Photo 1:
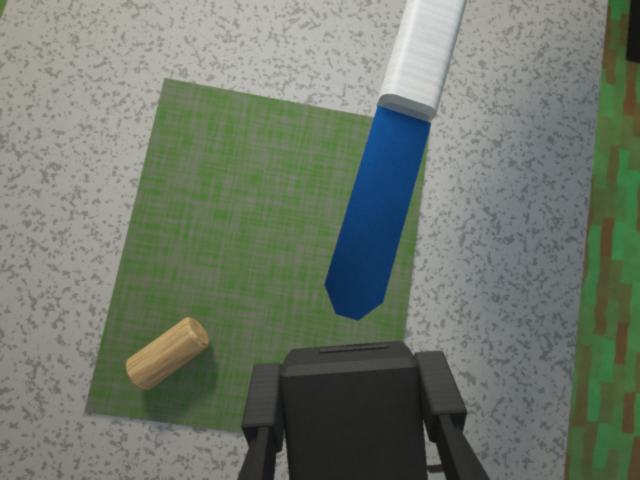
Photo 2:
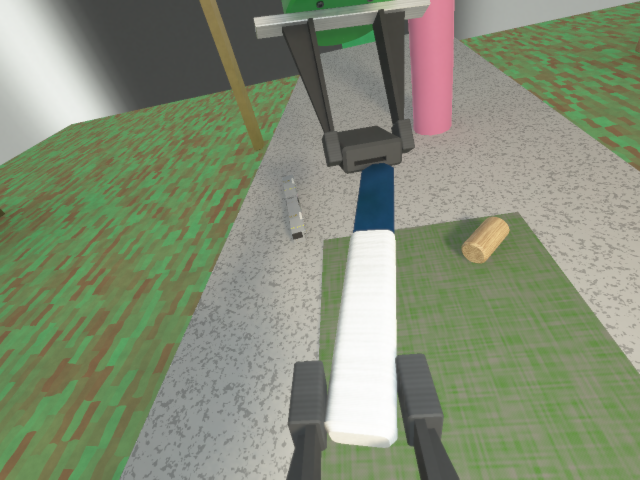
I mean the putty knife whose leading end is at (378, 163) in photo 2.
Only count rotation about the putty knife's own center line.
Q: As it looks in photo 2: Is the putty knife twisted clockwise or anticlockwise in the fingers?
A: anticlockwise
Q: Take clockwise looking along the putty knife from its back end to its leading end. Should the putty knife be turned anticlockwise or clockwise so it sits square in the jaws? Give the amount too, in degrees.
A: 5.3° clockwise
